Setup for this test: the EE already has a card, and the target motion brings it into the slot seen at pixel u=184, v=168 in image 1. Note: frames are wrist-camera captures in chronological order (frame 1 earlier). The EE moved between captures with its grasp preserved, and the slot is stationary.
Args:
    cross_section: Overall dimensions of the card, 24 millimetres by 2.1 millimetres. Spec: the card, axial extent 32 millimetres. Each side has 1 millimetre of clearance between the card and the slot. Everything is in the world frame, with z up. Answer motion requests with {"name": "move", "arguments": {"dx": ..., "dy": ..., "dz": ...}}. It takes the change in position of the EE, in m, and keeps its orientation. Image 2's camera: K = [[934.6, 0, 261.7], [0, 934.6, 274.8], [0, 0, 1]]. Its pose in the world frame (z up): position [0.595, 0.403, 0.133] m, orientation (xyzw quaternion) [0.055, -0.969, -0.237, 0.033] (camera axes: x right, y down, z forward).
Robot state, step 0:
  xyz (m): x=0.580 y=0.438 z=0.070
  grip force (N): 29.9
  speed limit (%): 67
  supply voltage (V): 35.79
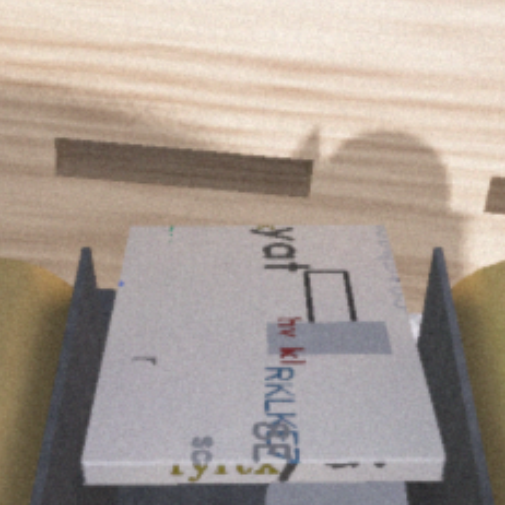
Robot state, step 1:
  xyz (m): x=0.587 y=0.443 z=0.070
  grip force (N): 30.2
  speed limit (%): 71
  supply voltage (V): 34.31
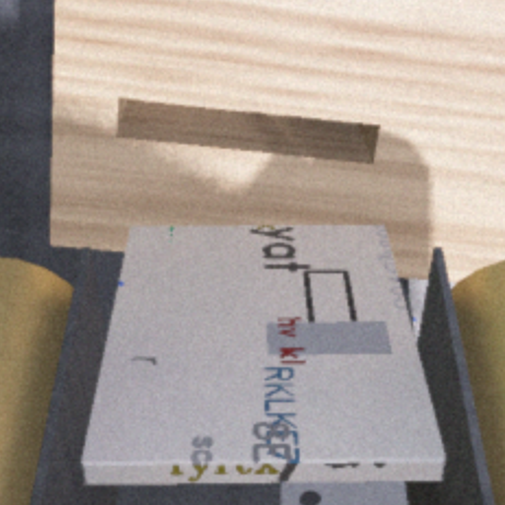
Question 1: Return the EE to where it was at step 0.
{"name": "move", "arguments": {"dx": -0.007, "dy": -0.005, "dz": 0.000}}

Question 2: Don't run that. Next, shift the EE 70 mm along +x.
{"name": "move", "arguments": {"dx": 0.070, "dy": 0.000, "dz": 0.000}}
